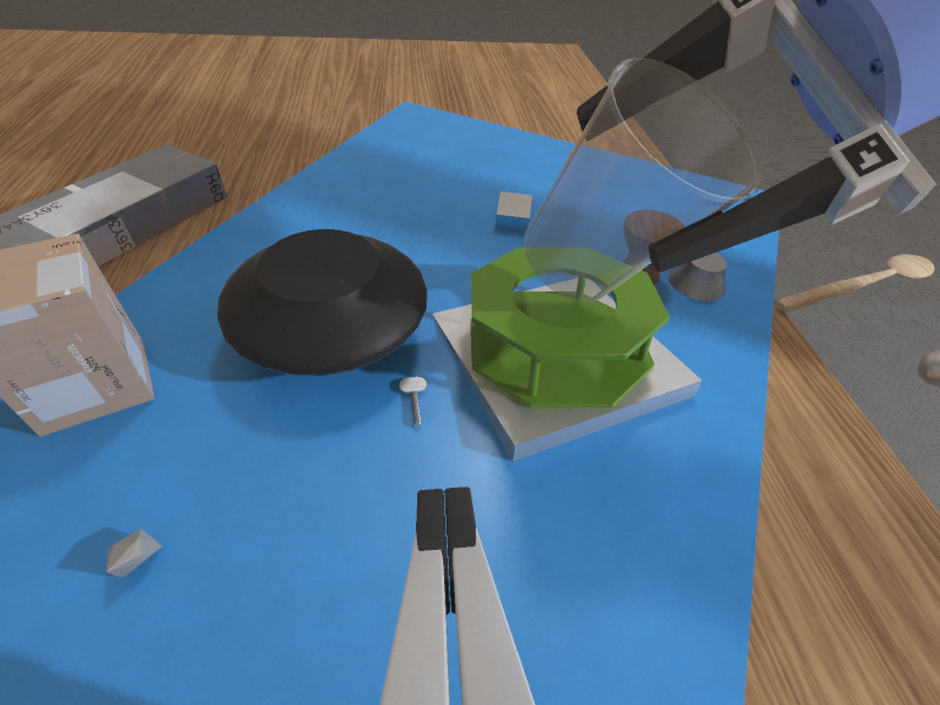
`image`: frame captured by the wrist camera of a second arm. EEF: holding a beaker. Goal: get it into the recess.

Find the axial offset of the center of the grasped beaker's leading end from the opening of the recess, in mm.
28.3
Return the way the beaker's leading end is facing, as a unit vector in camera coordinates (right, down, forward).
[-0.37, 0.43, 0.82]
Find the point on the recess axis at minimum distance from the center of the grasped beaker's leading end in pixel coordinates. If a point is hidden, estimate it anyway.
[570, 251]
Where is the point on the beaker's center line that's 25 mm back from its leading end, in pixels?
[597, 227]
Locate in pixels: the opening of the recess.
[563, 295]
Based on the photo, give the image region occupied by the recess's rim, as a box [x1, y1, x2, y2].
[512, 268, 616, 327]
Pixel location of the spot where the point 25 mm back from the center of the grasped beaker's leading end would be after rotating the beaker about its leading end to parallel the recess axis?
[576, 212]
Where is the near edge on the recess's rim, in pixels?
[559, 327]
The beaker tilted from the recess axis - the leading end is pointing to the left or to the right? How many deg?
25° left
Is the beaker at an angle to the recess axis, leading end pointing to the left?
Yes
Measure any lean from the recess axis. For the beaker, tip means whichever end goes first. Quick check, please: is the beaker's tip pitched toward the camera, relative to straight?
No
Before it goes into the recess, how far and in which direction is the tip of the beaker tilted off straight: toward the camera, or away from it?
16° away from the camera
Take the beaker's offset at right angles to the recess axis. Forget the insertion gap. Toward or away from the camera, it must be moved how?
Away from the camera
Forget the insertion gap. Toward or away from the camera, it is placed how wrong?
Too much toward the camera
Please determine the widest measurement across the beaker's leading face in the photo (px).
103
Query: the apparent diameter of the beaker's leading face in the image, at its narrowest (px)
69
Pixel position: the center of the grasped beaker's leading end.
[570, 257]
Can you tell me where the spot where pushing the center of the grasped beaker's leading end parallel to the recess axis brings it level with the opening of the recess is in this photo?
[563, 302]
